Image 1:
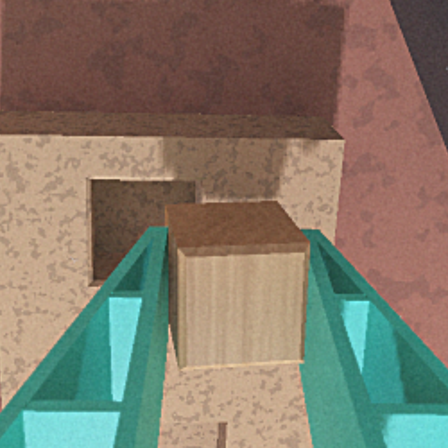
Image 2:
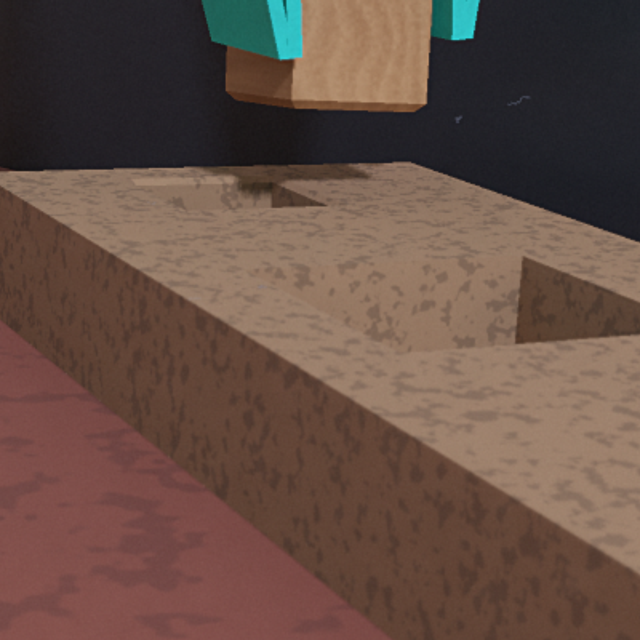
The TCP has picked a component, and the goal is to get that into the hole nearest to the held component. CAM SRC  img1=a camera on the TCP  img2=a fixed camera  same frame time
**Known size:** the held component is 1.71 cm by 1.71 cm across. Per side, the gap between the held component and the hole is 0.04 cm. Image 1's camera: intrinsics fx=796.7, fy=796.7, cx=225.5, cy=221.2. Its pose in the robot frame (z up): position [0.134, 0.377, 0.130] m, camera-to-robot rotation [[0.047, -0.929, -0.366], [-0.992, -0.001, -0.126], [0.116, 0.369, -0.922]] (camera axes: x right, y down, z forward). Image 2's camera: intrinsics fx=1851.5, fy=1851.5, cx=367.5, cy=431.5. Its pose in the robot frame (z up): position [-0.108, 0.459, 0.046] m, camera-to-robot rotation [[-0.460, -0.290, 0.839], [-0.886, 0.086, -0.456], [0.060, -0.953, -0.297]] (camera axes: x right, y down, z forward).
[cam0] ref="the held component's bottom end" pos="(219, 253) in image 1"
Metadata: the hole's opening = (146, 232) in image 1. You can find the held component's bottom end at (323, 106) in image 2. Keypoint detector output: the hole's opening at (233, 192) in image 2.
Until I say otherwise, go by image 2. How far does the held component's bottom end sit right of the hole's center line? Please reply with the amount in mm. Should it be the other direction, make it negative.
9.8
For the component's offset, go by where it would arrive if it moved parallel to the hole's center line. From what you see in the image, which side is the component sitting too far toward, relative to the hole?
The right
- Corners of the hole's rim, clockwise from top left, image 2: (131, 180), (272, 176), (339, 204), (190, 209)
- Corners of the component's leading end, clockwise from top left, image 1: (170, 208), (269, 205), (266, 296), (171, 301)
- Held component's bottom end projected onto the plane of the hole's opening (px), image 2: (319, 188)
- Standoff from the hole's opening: 9.6 mm
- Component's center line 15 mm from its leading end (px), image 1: (236, 290)
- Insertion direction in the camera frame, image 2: [-0.06, 0.95, 0.30]
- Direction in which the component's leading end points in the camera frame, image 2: [-0.06, 0.98, 0.21]
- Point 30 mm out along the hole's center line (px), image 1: (151, 321)
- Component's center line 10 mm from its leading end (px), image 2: (328, 17)
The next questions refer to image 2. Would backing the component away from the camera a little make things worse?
Yes
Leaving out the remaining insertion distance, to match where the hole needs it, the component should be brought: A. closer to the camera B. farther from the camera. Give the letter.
A
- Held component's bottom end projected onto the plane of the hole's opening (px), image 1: (213, 230)
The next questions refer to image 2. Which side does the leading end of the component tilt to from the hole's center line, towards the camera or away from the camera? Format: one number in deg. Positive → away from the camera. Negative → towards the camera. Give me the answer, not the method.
-5
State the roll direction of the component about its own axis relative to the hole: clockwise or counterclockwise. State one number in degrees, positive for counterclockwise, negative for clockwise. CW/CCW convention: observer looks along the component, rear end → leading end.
2
